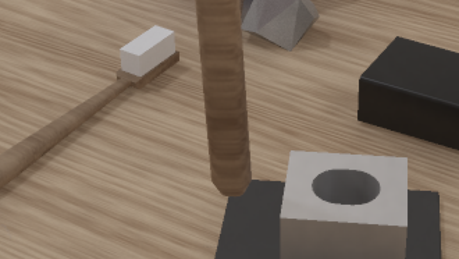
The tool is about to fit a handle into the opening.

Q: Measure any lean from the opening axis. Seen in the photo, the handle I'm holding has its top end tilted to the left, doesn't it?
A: Yes
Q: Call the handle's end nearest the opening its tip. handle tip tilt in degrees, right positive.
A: 2.5
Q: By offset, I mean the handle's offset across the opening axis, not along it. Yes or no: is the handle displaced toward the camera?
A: Yes
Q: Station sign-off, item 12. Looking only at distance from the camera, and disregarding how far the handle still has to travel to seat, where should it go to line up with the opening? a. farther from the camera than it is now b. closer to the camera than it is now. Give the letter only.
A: a
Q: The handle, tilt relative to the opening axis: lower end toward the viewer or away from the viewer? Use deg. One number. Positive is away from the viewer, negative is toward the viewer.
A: -0.9
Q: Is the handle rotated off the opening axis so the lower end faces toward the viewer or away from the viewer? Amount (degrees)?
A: 0.9° toward
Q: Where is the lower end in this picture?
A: (232, 191)
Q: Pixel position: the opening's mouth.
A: (346, 186)
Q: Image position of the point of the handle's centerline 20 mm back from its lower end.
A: (227, 124)
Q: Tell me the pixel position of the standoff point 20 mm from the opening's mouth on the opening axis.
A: (348, 120)
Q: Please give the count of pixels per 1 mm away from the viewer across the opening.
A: 2.5
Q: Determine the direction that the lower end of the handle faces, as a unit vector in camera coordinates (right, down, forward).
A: [0.05, 0.88, 0.47]
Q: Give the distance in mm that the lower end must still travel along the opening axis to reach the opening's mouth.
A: 0.9 mm
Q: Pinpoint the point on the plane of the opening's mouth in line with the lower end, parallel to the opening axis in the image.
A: (232, 194)
